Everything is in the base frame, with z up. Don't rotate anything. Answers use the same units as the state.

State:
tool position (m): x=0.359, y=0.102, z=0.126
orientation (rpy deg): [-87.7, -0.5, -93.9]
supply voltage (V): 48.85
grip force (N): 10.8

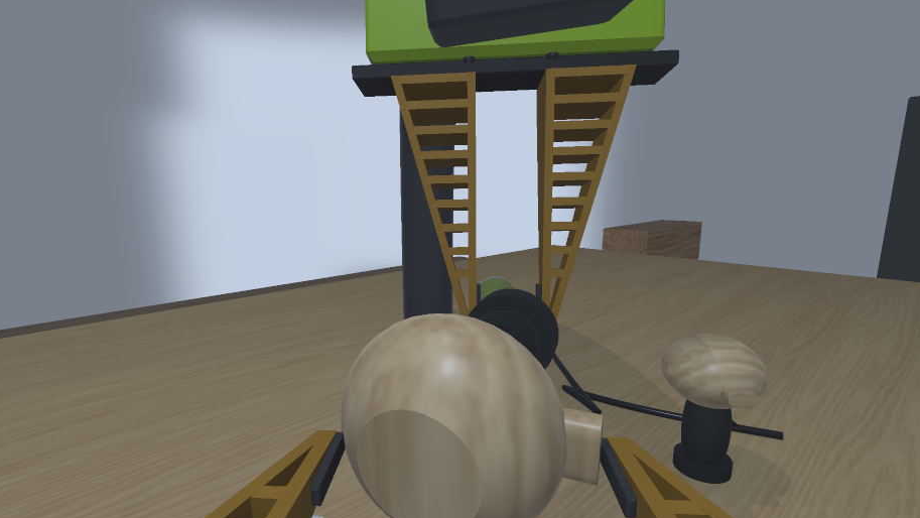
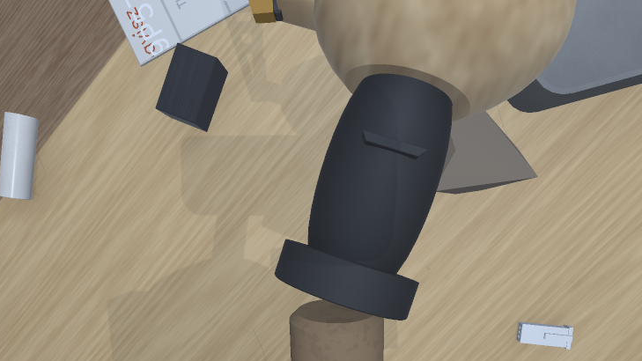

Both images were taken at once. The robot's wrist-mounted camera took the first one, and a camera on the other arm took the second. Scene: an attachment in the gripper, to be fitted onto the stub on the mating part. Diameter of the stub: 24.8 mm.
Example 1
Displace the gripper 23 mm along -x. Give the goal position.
x=0.336, y=0.102, z=0.126
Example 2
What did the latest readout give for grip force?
10.8 N
